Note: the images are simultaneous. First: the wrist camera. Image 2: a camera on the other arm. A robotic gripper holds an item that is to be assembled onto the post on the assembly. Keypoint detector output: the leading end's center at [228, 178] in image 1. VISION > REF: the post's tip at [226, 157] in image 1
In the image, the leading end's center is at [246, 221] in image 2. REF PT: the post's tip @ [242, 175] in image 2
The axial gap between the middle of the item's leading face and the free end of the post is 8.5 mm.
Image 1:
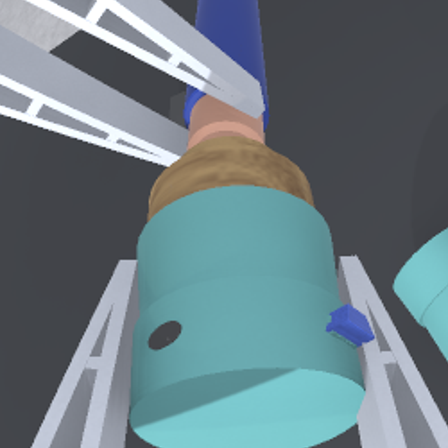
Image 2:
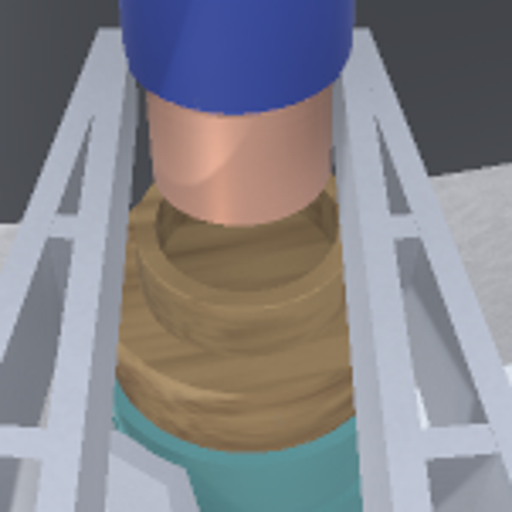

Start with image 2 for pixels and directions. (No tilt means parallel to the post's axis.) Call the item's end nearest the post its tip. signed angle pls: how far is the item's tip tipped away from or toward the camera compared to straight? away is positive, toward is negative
-4°
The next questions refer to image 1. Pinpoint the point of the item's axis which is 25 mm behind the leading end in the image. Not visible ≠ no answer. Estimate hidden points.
[234, 253]
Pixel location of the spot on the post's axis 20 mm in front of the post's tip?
[225, 209]
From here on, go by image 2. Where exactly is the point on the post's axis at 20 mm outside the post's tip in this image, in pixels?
[245, 284]
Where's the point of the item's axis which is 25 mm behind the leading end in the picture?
[249, 334]
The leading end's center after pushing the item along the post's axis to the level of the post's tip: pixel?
[245, 172]
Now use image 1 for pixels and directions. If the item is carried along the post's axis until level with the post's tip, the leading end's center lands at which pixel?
[228, 157]
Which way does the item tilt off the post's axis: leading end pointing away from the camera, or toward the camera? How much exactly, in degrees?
toward, 3°
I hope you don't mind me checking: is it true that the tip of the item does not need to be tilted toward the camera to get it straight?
Yes
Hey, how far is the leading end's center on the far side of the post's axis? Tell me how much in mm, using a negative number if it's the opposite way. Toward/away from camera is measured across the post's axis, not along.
0.0
